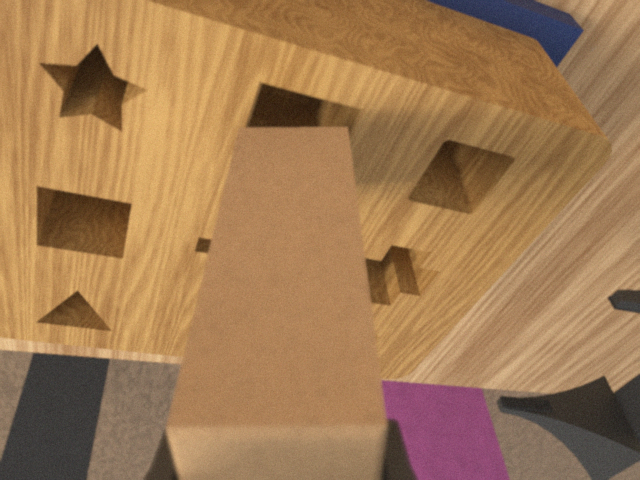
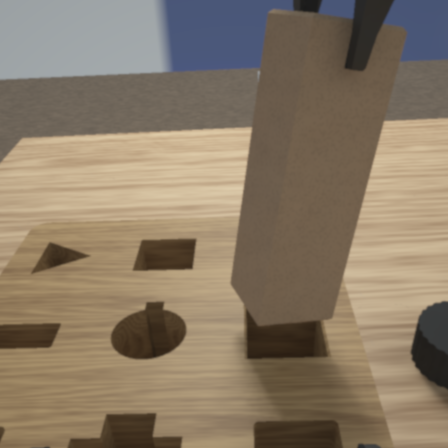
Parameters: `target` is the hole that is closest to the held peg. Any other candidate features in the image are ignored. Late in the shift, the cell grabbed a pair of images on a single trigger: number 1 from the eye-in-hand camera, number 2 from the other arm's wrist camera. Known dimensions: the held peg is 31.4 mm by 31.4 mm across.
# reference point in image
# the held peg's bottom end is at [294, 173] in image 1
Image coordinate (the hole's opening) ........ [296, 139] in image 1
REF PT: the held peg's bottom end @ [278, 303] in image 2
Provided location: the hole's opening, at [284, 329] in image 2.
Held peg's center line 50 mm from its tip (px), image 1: [290, 278]
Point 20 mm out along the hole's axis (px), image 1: [300, 181]
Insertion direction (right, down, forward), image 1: [-0.09, -0.74, 0.67]
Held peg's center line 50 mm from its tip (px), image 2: [302, 183]
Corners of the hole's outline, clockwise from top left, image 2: [245, 306], [317, 304], [328, 355], [247, 357]
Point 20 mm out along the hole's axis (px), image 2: [285, 291]
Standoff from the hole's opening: 13.5 mm
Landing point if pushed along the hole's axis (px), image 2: [278, 328]
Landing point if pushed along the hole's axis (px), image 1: [292, 145]

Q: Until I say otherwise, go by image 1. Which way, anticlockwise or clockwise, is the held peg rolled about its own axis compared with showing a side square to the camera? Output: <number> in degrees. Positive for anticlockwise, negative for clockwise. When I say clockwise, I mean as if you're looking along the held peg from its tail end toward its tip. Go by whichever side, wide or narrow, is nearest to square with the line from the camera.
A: 3

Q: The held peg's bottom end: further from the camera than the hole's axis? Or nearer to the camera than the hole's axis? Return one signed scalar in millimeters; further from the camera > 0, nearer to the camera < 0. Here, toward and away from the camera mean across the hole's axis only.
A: 2.1

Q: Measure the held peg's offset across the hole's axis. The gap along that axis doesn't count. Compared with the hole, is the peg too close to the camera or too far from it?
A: Too far

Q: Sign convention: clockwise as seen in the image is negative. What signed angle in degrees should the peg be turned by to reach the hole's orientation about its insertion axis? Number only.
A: -19

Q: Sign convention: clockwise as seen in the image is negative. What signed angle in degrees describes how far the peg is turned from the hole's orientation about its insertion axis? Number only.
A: 19

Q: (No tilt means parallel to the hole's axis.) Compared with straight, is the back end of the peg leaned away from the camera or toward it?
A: Toward the camera

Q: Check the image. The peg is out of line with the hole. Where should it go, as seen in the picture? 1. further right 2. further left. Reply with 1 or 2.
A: 1

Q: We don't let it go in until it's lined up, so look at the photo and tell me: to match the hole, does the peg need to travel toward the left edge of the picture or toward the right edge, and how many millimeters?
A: Toward the right edge, 1.6 mm

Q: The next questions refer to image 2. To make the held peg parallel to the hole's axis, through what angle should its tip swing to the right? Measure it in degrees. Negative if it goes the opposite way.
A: 8

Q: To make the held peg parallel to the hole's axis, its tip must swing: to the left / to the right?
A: Right
